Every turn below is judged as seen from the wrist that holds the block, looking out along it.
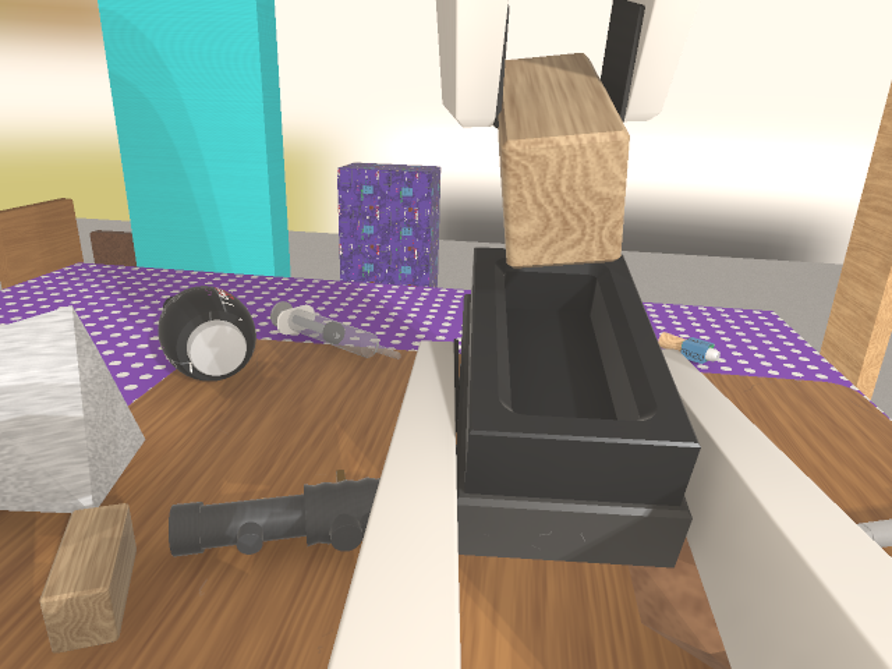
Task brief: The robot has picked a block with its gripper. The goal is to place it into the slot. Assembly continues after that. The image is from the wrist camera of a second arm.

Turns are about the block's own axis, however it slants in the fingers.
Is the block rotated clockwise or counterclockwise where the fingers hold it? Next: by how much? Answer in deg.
15 deg clockwise

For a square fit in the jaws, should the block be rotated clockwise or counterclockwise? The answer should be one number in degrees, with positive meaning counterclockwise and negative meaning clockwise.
15
